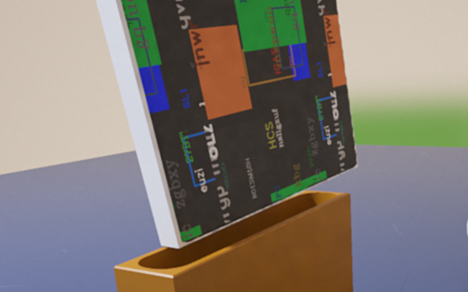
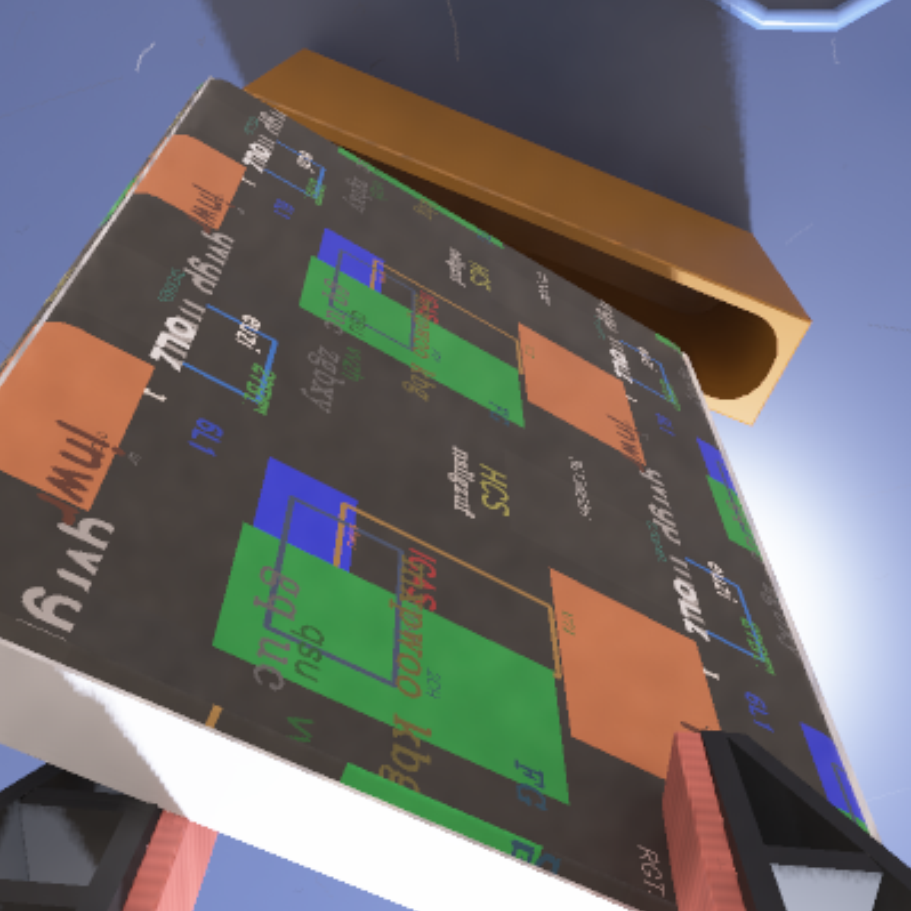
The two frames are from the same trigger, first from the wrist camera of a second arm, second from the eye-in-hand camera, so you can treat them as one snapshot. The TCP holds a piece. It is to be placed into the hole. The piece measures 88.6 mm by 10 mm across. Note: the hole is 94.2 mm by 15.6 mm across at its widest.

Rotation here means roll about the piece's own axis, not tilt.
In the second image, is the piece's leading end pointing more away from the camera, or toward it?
away

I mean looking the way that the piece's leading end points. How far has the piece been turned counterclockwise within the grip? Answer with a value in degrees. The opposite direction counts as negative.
-28.4
